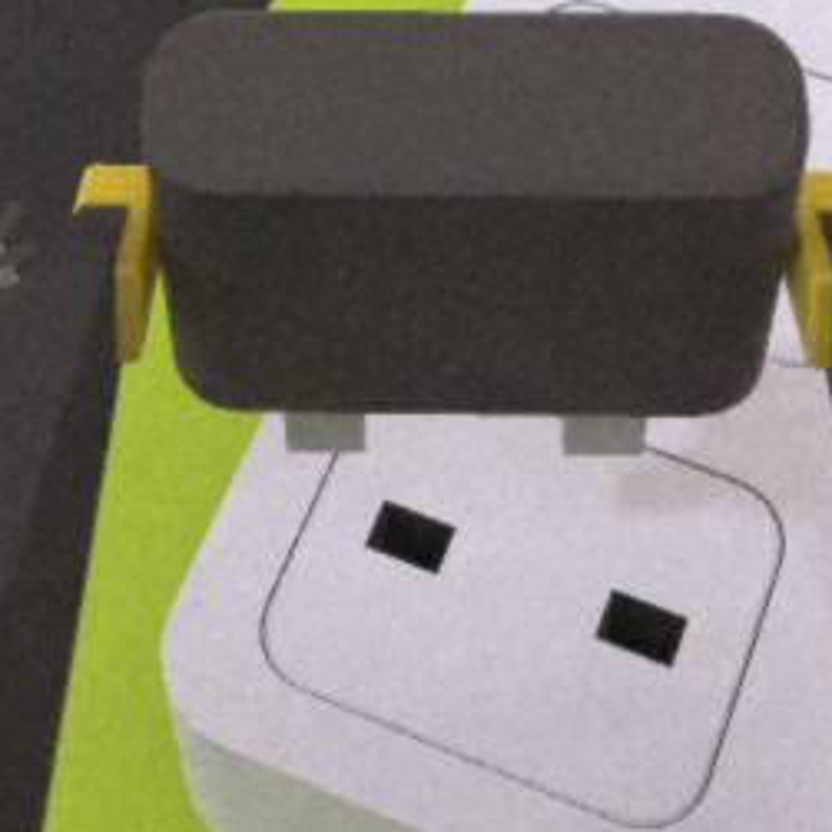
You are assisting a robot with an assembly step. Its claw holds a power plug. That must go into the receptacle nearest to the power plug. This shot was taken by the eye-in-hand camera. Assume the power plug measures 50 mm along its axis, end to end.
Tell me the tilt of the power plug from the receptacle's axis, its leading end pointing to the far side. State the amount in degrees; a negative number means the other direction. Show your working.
If it were straight, the power plug would be seen about 27° from end-on
It's seen about 26° from end-on
Its back end leans 27 - 26 = 1° to the near side, so its leading end points to the far side
Answer: 1

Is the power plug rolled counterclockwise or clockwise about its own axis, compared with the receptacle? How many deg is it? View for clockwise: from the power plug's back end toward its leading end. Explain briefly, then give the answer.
Across its leading end, its midline runs from x=287, y=431 to x=640, y=435
Matched to the receptacle, that would run from x=302, y=370 to x=631, y=498
So it's rolled about 22° counterclockwise
Answer: 22 degrees counterclockwise

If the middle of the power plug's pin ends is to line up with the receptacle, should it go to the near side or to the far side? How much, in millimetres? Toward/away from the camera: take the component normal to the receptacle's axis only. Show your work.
Leading end at x=463, y=433, receptacle at x=524, y=581
Gap along the axis ≈ 31.5 mm
Pushed straight in, it lands at x=465, y=599
Its miss has a component of 19.7 px to the near side
Scale that way ≈ 10.9 px/mm
Offset = 19.7 / 10.9 = 1.8 mm
Answer: 1.8 mm to the far side

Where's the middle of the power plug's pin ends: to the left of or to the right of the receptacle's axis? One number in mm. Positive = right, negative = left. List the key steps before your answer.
Leading end at x=463, y=433, receptacle at x=524, y=581
Gap along the axis ≈ 31.5 mm
Pushed straight in, it lands at x=465, y=599
Its miss has a component of 58.6 px left
Scale that way ≈ 11.25 px/mm
Offset = 58.6 / 11.25 = 5.2 mm
Answer: -5.2

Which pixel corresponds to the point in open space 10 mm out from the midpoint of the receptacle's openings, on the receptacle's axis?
x=525, y=532

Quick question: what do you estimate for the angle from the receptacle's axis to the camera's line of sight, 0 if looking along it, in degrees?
24

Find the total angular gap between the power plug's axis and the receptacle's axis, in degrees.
2
